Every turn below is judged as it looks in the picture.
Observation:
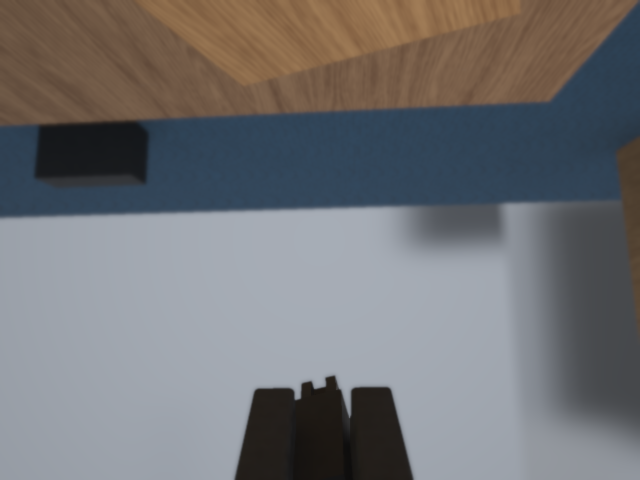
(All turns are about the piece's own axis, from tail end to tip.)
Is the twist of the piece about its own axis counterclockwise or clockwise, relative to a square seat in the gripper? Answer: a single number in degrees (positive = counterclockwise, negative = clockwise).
14
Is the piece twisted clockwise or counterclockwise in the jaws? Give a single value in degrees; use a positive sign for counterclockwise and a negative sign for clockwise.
14
